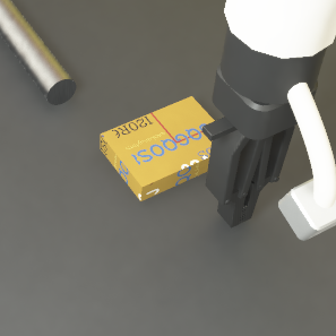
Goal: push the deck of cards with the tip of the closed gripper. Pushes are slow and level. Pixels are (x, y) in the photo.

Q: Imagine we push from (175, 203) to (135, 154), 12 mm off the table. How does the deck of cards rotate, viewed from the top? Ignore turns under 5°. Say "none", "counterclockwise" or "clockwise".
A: clockwise
